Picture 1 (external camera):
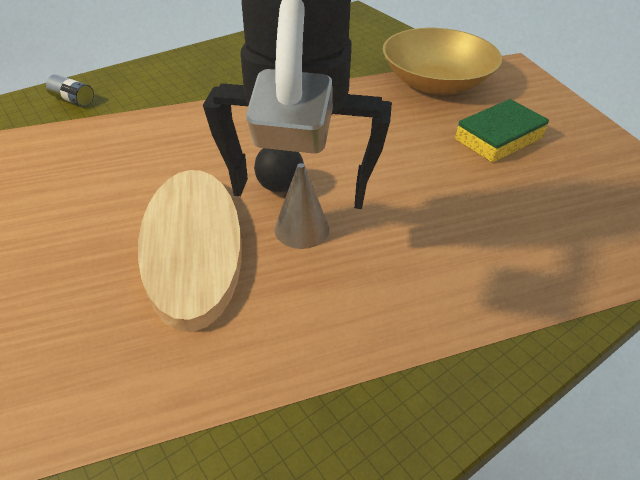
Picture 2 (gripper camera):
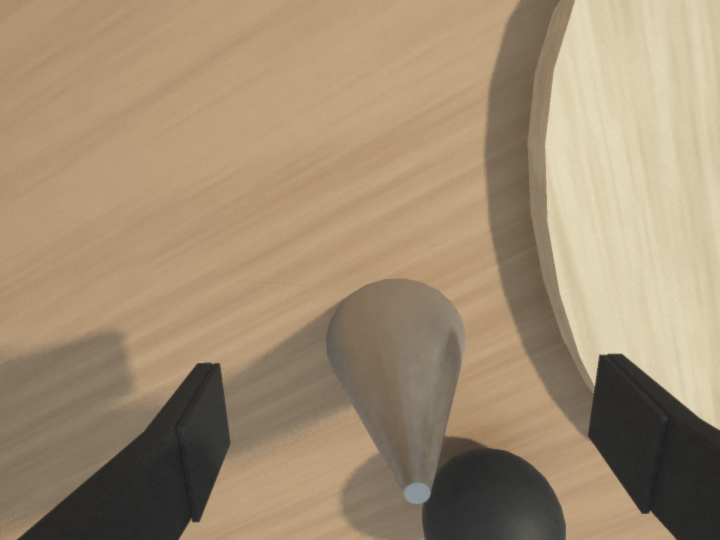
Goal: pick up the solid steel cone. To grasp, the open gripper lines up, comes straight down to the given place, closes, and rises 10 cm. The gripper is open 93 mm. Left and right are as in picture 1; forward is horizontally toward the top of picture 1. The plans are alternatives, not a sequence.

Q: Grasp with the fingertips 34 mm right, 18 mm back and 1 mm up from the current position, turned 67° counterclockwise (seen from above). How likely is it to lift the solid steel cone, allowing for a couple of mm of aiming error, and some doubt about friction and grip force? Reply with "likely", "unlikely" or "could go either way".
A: unlikely

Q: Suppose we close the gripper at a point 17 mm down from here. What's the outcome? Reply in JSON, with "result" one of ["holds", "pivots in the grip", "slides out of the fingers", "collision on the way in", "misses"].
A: {"result": "holds"}

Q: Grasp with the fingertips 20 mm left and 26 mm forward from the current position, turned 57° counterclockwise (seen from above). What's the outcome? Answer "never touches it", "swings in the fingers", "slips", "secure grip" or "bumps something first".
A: never touches it

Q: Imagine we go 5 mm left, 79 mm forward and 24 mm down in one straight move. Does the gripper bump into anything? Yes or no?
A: No

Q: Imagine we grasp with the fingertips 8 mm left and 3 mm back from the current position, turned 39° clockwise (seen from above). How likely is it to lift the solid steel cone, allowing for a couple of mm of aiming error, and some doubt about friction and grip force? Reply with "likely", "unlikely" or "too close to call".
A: too close to call
